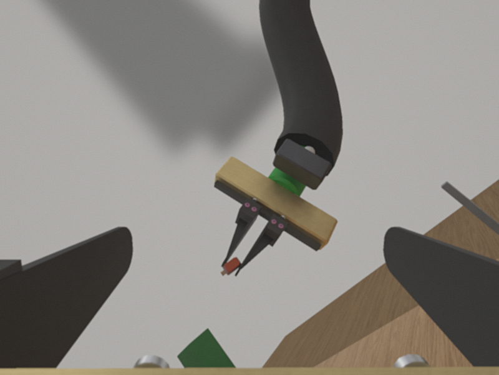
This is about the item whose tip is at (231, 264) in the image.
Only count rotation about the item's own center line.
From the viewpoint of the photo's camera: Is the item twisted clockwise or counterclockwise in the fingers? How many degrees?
Clockwise, 21°
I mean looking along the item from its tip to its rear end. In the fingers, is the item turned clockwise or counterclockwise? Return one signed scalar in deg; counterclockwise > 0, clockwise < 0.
-21
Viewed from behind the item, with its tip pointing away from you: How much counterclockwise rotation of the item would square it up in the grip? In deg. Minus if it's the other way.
-21
